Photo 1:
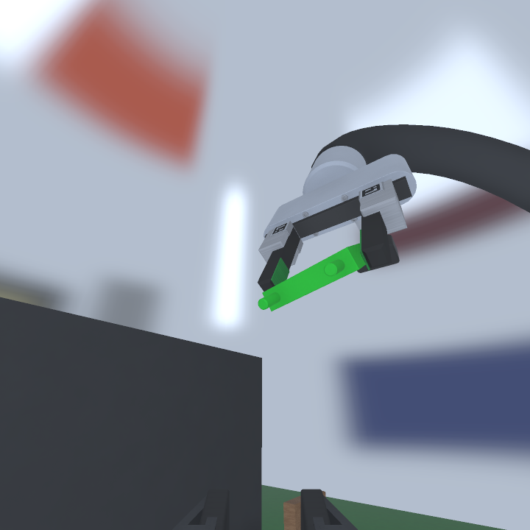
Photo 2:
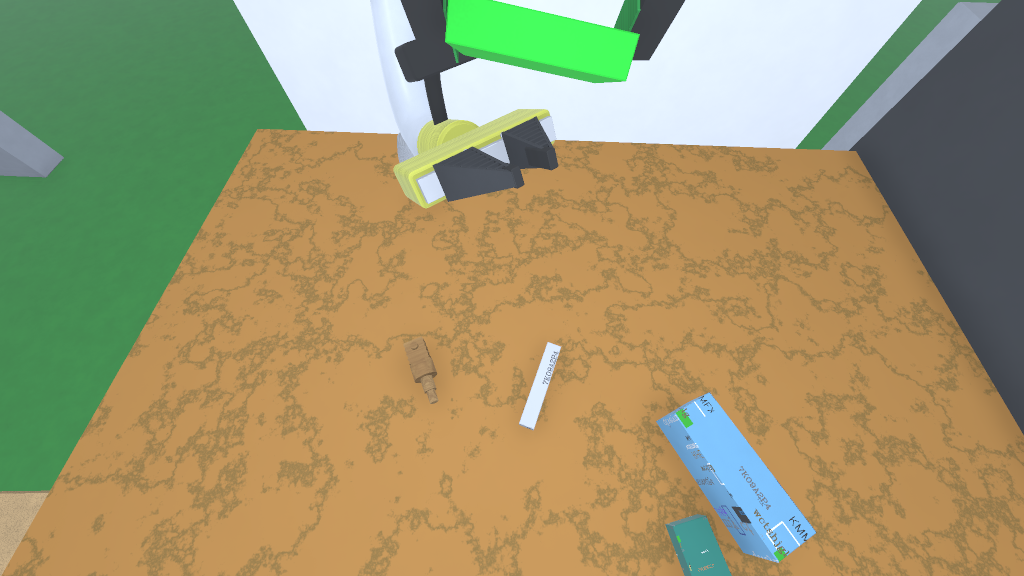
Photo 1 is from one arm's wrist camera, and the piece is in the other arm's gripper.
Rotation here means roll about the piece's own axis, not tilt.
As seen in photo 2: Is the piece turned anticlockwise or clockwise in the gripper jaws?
clockwise
